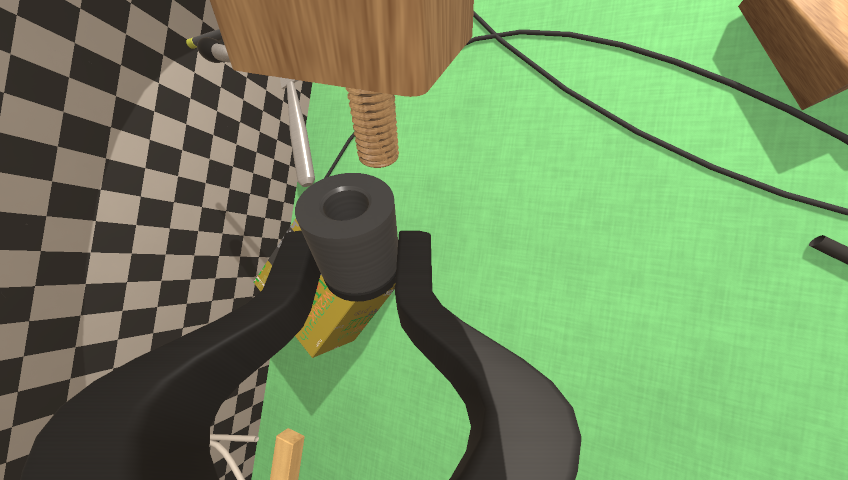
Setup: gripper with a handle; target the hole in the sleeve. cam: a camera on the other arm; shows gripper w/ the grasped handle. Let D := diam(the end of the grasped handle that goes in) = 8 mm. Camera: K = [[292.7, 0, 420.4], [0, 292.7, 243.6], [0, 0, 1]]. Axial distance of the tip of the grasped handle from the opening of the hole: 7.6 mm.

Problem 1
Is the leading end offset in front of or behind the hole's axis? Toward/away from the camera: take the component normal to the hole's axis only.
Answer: Behind
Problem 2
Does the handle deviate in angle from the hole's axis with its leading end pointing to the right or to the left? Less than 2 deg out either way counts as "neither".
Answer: neither
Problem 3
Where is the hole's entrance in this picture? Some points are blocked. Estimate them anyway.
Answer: [345, 202]
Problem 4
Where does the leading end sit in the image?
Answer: [378, 157]
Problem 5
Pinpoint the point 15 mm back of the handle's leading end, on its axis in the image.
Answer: [368, 72]
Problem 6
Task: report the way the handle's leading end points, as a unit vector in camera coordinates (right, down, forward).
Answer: [0.00, 0.66, 0.75]
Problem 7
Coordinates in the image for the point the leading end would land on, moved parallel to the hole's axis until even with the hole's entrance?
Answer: [382, 187]
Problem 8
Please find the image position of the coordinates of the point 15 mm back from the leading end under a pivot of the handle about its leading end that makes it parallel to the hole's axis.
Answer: [368, 72]
